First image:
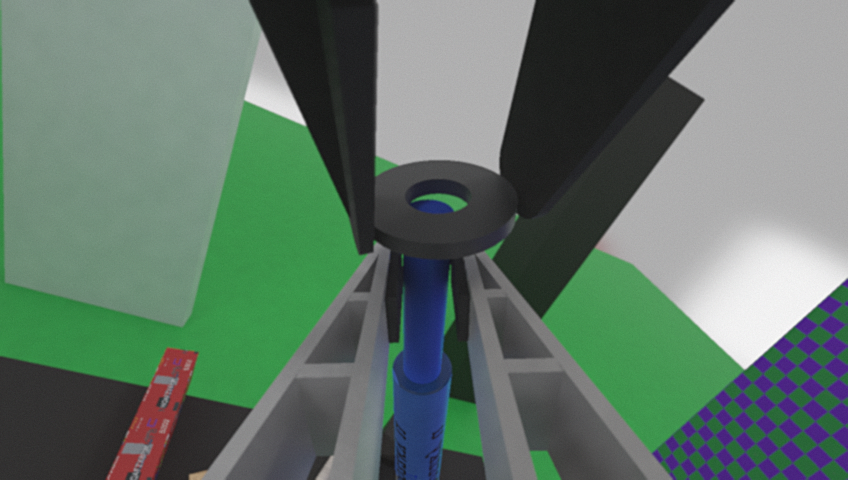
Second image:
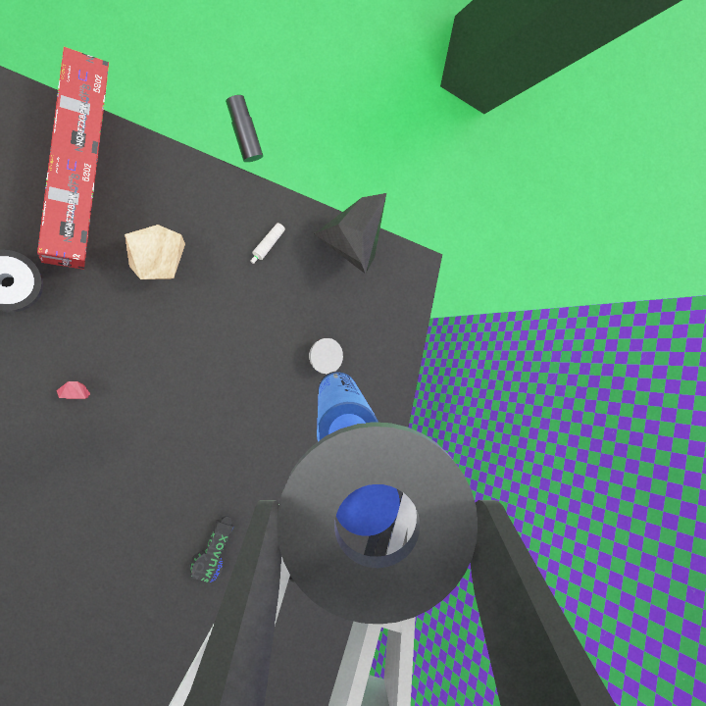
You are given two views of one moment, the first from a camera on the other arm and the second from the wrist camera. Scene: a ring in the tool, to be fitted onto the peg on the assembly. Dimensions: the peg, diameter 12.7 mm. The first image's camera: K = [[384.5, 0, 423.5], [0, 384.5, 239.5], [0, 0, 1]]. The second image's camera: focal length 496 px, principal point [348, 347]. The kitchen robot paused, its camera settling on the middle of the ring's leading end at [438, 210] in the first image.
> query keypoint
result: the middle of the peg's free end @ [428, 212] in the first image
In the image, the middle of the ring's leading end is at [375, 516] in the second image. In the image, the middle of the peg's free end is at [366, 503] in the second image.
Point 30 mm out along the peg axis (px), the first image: [434, 83]
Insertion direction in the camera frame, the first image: [-0.03, 0.80, 0.60]
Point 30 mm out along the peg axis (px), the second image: [387, 584]
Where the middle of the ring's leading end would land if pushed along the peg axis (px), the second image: [375, 513]
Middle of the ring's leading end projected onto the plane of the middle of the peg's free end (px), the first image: [437, 216]

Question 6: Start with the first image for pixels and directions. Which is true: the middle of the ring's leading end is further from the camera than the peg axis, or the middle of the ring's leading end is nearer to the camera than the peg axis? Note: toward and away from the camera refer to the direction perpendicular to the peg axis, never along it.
Nearer

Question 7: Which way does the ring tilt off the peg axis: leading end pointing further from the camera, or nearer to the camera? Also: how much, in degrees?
1° further

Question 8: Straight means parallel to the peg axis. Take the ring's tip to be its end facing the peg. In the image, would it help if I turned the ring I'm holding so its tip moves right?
No

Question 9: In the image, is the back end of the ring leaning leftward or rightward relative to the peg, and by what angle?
Leftward, 3°
